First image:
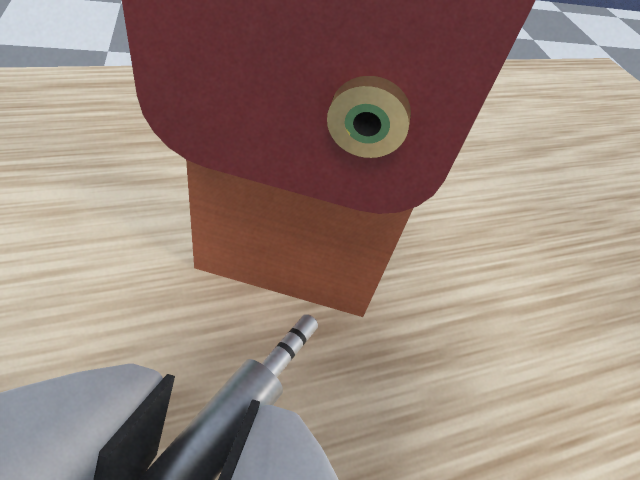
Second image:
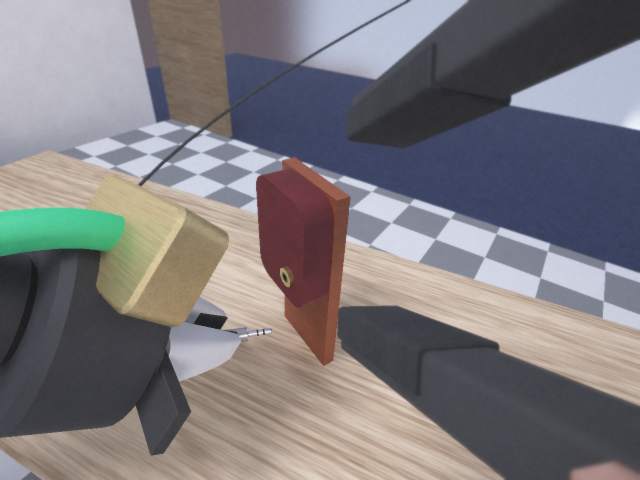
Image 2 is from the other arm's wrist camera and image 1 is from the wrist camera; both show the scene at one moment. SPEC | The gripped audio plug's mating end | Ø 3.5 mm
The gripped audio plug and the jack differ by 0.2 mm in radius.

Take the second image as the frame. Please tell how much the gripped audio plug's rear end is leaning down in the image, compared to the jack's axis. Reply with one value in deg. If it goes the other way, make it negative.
-16
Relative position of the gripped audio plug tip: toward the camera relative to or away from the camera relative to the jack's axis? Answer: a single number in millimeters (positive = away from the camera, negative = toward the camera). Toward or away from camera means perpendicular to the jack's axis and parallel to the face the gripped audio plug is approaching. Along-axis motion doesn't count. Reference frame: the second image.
28
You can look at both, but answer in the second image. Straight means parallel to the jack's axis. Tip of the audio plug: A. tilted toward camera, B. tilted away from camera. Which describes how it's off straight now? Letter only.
A
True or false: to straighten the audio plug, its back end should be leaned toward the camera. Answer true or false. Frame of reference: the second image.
true
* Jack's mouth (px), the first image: (367, 124)
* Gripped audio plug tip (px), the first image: (311, 319)
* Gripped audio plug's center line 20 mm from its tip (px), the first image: (239, 406)
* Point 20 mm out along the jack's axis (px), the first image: (338, 228)
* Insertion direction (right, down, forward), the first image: [0.23, -0.71, 0.66]
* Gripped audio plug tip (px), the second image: (271, 330)
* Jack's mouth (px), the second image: (284, 277)
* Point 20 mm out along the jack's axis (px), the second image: (250, 291)
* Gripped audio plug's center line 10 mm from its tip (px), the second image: (254, 333)
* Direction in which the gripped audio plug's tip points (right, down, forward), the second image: [0.97, -0.08, 0.21]
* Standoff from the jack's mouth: 9 mm
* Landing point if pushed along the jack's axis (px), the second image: (285, 324)
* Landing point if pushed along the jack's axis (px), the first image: (322, 280)
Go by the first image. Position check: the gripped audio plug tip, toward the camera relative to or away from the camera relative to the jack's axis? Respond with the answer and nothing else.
Away
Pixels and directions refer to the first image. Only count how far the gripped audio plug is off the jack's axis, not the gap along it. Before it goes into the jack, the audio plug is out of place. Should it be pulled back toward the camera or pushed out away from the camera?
Pulled back
